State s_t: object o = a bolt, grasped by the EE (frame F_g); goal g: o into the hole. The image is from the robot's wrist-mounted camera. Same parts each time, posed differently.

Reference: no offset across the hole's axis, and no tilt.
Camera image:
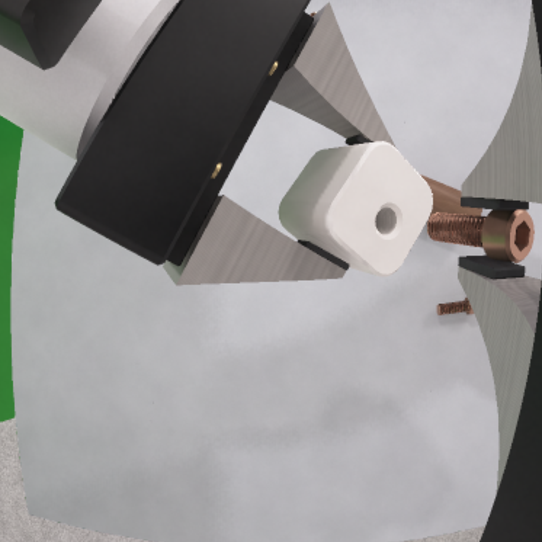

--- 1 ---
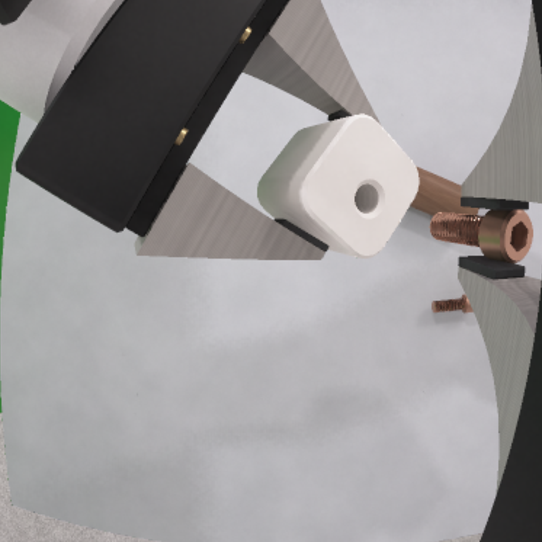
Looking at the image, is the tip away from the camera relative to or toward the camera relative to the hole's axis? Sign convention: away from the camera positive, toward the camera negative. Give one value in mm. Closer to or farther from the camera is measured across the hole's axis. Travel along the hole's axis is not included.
12

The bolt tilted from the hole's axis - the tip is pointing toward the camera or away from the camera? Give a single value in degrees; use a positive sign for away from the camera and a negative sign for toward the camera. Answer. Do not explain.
4

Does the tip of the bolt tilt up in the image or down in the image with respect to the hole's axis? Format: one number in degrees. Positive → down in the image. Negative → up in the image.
-1
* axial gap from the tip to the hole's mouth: 18 mm

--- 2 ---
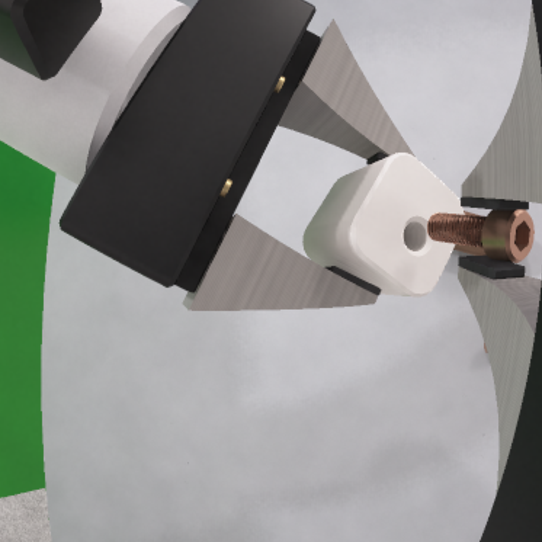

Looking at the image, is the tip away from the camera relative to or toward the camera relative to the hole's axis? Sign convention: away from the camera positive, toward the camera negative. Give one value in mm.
0

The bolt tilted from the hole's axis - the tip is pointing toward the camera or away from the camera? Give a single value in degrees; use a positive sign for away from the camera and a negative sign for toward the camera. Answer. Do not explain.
-5

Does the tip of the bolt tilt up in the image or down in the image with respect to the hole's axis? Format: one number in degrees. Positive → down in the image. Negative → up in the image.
-10
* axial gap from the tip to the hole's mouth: 9 mm

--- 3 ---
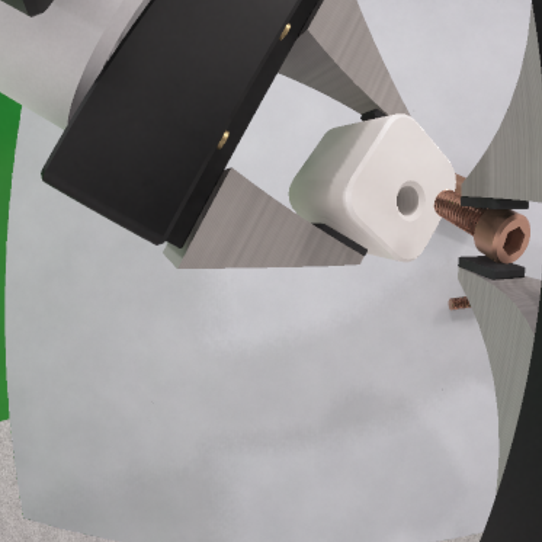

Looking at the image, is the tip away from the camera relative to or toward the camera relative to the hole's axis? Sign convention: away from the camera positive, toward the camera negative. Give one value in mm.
4

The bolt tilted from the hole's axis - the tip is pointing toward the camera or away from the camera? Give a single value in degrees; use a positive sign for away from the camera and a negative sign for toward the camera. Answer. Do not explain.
9

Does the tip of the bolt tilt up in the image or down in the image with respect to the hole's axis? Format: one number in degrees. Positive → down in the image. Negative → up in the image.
-16
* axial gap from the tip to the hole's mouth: 9 mm
